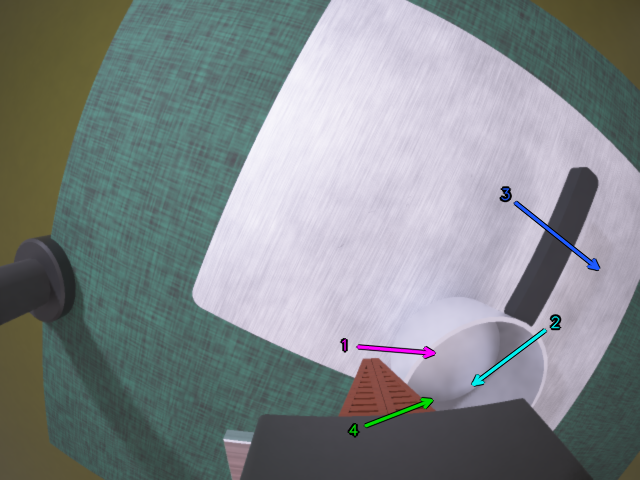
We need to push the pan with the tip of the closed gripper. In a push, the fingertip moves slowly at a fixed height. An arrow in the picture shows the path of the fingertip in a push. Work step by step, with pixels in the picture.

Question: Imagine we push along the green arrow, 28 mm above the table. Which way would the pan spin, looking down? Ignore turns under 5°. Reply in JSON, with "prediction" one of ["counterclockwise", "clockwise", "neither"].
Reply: Center of mass: (465, 360)
Path: (366, 425) to (431, 400)
Looking along the push, its line passes 24 mm right of the center of mass.
Pushing on the right turns it counterclockwise.
Answer: {"prediction": "counterclockwise"}
